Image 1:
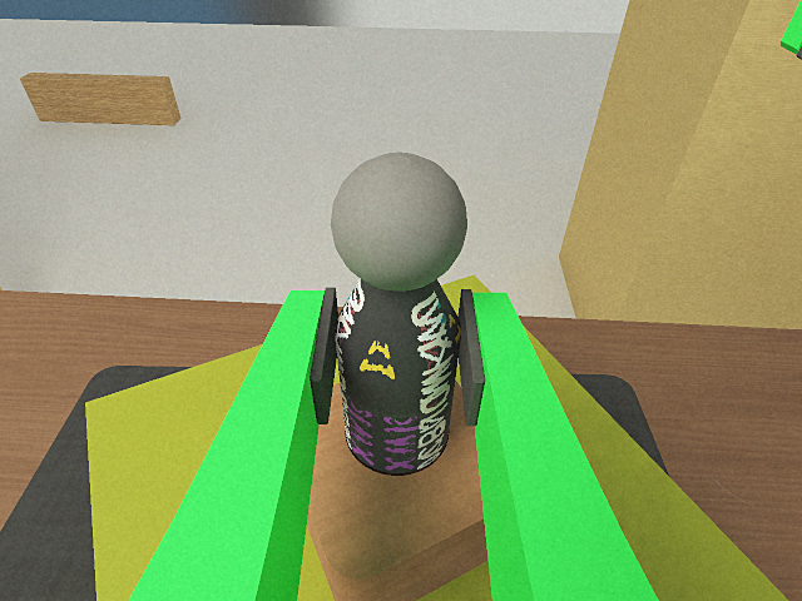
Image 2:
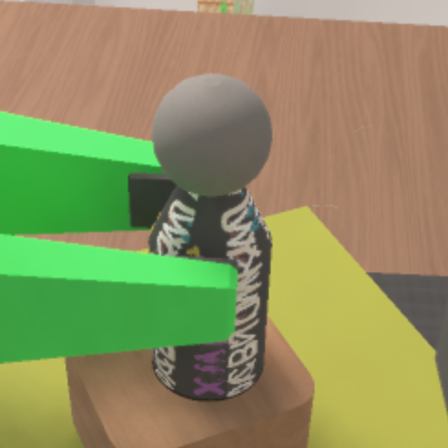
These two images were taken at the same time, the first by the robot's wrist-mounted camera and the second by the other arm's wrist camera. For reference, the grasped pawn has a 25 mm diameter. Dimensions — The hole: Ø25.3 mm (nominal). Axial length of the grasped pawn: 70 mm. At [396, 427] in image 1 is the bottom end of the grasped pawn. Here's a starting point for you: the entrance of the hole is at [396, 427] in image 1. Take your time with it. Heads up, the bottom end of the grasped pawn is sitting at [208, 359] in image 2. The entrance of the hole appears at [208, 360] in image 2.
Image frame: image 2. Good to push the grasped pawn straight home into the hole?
Yes. It's lined up and straight, so slide it straight in.
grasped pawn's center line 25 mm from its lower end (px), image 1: [397, 358]
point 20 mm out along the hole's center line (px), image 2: [209, 293]
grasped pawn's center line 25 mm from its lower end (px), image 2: [209, 275]
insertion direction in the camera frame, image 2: [-0.01, 0.75, 0.66]
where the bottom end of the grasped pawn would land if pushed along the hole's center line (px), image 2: [208, 360]
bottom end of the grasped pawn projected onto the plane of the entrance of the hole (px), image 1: [396, 427]
